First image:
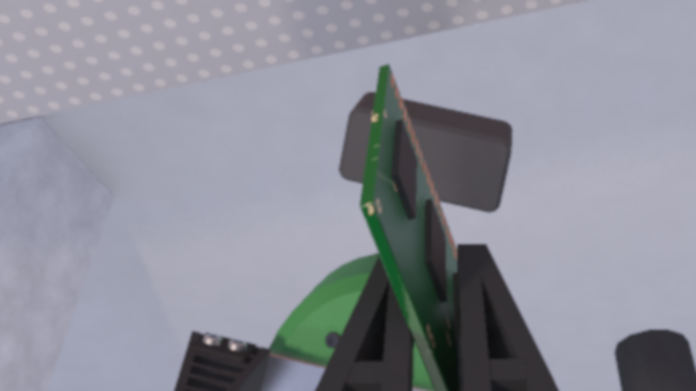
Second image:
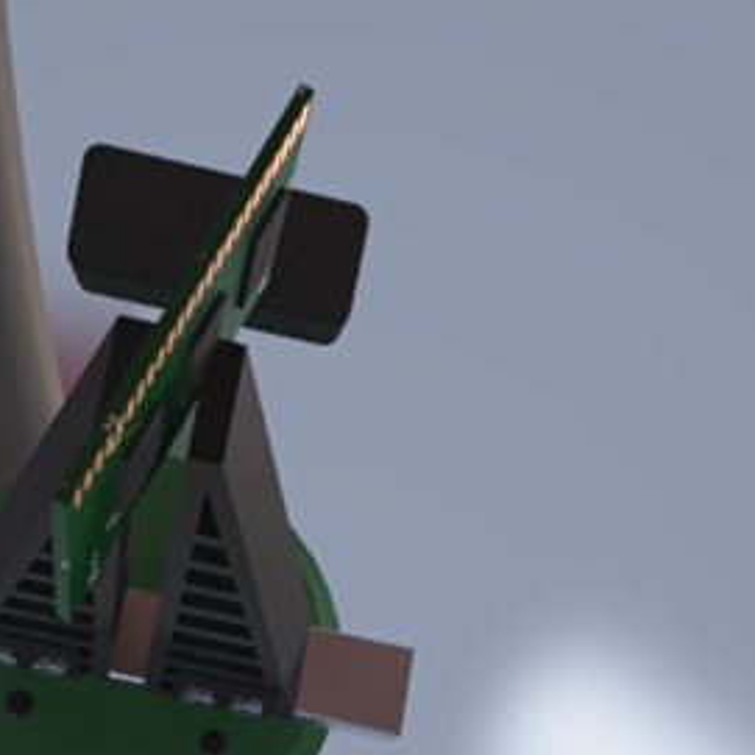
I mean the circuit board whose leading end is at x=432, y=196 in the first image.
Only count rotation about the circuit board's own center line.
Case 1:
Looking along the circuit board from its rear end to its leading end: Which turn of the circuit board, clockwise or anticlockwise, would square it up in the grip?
clockwise
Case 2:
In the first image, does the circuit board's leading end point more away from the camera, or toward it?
away
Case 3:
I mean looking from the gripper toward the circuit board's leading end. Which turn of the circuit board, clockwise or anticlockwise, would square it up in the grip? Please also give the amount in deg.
clockwise, 17°
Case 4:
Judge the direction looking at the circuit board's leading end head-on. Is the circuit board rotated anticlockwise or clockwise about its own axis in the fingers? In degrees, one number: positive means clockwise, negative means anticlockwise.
17
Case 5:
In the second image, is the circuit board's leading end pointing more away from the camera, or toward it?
toward
